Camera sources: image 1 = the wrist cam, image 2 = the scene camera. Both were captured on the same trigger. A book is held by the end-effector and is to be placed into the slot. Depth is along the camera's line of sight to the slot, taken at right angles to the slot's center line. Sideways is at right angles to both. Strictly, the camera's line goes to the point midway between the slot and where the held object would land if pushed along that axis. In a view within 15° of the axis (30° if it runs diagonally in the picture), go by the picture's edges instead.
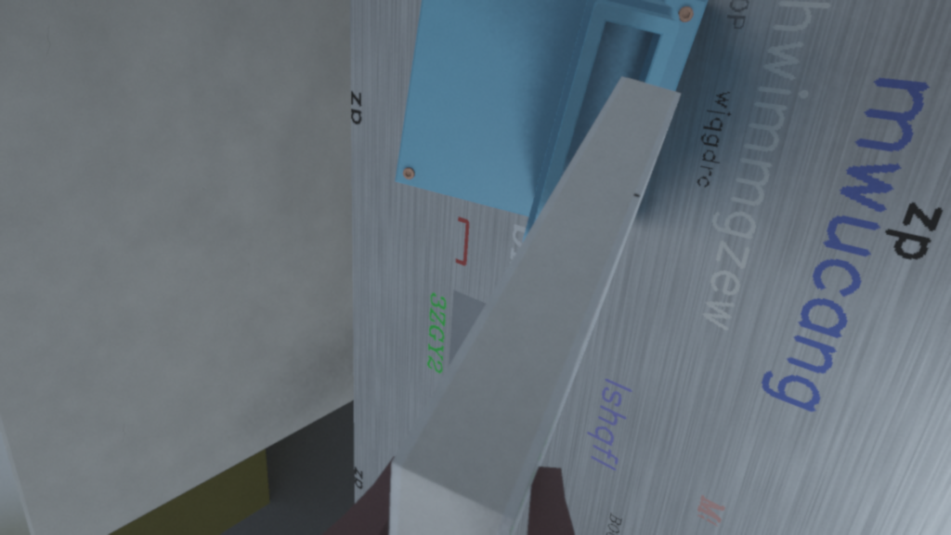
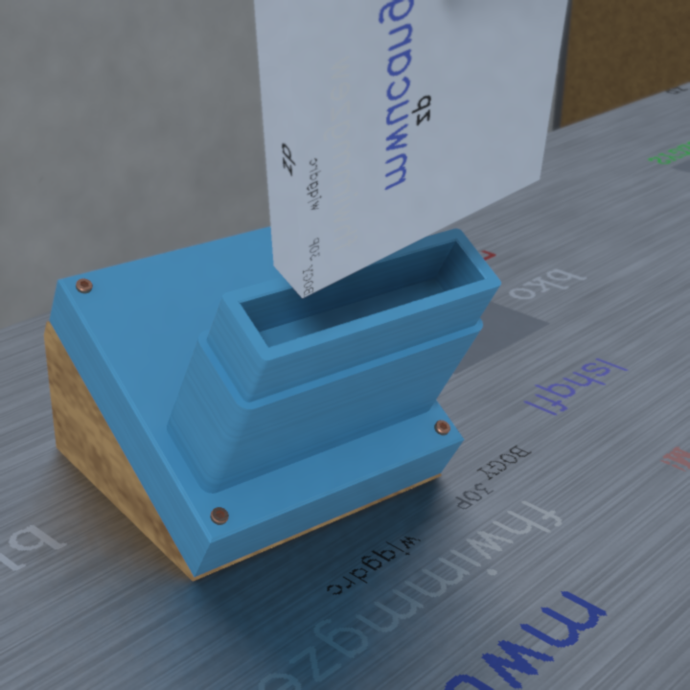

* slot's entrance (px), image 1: [592, 159]
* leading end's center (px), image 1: [606, 219]
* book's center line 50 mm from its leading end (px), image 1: [536, 376]
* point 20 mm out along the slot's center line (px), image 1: [592, 183]
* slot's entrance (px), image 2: [369, 289]
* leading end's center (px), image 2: [410, 221]
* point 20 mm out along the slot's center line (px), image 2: [396, 236]
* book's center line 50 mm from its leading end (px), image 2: [419, 39]
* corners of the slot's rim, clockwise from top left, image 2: [240, 301], [456, 239], [485, 277], [269, 346]
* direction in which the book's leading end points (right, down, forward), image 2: [0.00, 0.64, 0.77]
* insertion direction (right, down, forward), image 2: [-0.31, 0.60, 0.74]
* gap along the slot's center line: 31 mm
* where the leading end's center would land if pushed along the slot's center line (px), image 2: [367, 306]
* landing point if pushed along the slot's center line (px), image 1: [604, 176]
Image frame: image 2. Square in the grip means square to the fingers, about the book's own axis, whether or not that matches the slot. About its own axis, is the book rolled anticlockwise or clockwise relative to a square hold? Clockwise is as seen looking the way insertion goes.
clockwise
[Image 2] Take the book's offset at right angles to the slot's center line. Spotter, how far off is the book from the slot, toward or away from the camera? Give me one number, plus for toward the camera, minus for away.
+6 mm
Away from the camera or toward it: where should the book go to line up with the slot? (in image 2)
Away from it
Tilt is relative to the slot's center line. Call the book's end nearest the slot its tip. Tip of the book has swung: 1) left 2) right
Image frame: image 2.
2
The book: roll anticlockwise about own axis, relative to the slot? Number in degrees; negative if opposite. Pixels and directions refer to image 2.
0.9
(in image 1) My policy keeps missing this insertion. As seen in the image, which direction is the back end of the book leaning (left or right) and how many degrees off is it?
Left, 14.5 degrees
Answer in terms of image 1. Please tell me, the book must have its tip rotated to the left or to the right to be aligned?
To the left.
